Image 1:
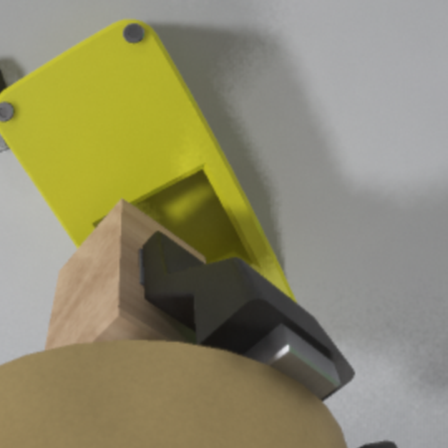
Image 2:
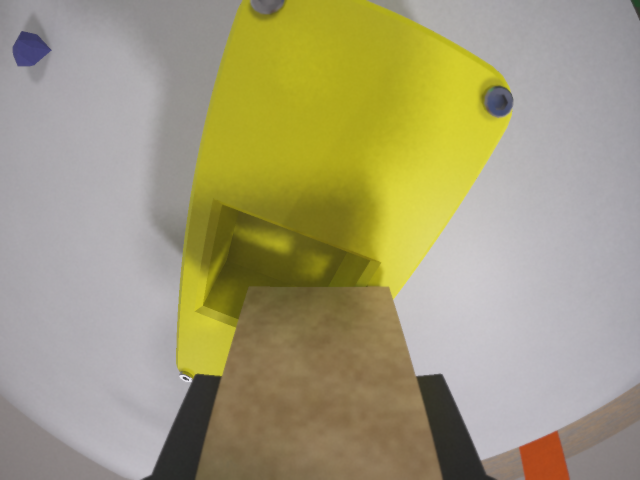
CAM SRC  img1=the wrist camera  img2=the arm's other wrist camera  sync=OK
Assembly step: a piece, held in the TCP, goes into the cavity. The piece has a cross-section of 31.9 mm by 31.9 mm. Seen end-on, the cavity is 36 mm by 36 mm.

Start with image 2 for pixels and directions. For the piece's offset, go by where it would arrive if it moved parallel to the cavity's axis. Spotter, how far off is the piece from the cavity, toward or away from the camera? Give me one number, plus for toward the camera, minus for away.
-7 mm
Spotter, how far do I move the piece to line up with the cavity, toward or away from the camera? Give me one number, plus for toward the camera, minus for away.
+7 mm
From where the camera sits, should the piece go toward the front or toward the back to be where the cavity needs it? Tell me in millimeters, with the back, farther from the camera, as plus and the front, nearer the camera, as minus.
-7 mm
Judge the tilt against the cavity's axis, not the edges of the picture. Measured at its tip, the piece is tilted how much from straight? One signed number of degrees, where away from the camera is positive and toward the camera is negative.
+8°
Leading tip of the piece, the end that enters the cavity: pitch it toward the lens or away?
Toward the lens
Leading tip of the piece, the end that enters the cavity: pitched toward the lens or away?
Away
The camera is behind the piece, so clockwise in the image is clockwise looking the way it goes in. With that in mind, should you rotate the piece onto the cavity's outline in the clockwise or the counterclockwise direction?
Rotate it in the clockwise direction.
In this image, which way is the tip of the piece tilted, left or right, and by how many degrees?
Left, 5 degrees
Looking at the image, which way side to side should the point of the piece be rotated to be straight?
Right
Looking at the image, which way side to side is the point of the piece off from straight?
Left
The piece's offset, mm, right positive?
14 mm
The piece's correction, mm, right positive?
-14 mm
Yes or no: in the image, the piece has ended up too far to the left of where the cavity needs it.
No
